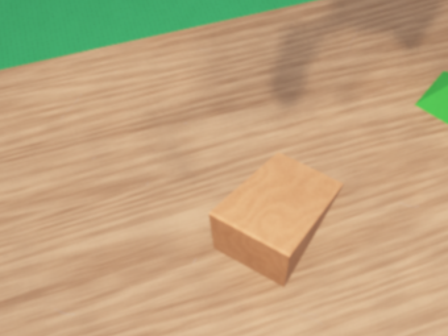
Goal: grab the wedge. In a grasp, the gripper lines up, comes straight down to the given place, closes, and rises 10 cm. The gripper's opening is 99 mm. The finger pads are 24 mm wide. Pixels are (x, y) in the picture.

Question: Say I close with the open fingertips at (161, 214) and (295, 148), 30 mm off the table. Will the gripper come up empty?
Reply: Yes.
